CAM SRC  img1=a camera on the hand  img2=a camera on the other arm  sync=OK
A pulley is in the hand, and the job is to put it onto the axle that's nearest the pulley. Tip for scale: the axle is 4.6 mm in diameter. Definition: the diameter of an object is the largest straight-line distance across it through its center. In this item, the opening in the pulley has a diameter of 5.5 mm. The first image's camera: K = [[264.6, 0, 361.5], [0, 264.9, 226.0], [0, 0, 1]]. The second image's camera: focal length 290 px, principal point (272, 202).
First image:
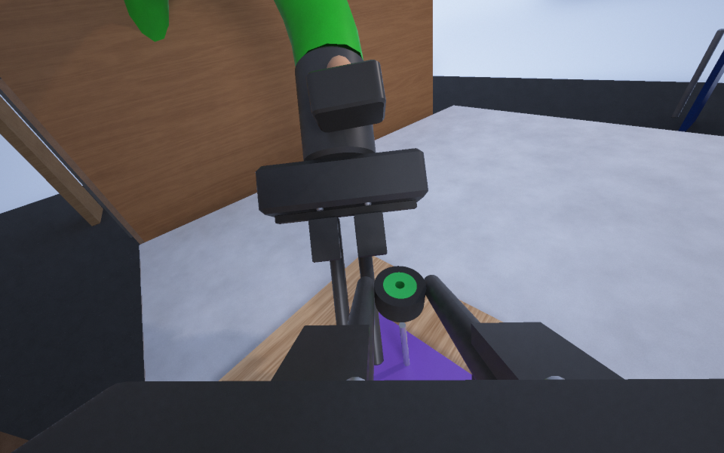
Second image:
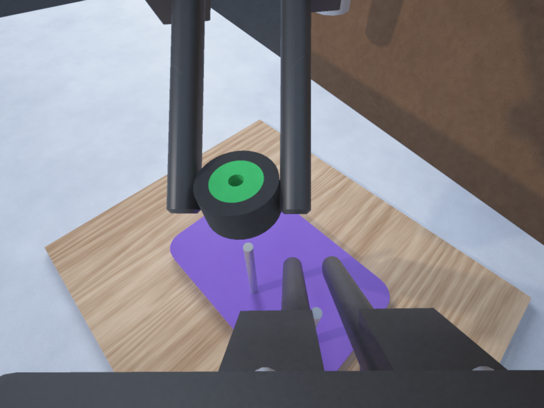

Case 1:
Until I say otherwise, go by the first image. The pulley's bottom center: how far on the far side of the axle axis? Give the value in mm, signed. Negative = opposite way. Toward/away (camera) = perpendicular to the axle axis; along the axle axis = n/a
-1.6
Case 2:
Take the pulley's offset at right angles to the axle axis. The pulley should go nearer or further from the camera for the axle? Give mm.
Further, 1.6 mm.
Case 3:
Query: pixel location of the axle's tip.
(402, 325)
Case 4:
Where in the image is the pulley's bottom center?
(399, 301)
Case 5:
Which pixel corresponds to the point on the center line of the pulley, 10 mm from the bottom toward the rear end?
(399, 290)
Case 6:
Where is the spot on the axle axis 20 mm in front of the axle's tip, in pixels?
(400, 307)
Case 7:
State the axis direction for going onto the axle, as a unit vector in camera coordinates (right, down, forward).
[0.16, 0.78, 0.60]
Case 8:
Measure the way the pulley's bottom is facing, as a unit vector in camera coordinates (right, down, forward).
[0.06, 0.79, 0.61]
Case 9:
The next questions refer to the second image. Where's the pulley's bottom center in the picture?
(244, 207)
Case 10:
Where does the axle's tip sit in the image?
(248, 247)
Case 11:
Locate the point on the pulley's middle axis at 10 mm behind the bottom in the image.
(238, 190)
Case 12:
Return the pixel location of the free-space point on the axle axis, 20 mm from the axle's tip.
(244, 222)
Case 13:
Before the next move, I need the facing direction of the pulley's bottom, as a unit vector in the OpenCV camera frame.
[0.10, 0.61, 0.79]
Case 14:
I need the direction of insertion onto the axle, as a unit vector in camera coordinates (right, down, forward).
[0.00, 0.60, 0.80]
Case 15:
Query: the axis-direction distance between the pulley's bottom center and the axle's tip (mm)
28.2
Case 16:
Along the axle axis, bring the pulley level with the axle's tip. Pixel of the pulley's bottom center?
(248, 243)
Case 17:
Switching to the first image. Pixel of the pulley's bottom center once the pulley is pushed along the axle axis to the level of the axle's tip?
(402, 327)
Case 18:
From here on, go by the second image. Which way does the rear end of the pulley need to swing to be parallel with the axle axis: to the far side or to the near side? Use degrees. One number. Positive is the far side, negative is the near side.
-1
